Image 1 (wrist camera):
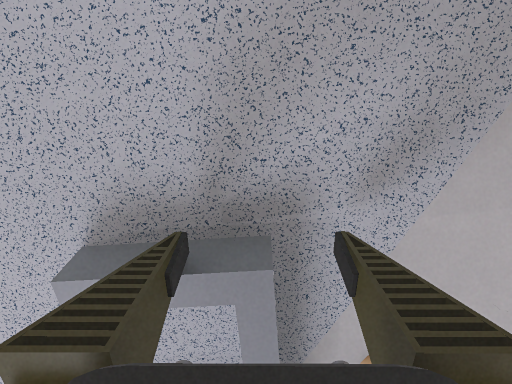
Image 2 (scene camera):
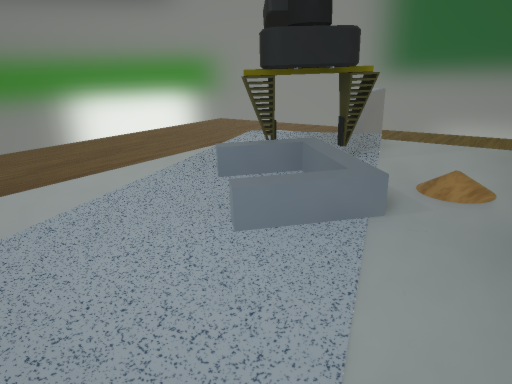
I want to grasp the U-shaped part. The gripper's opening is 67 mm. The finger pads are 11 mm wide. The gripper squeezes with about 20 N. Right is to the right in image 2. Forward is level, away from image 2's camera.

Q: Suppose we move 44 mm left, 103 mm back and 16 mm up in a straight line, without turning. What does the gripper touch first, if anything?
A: The U-shaped part
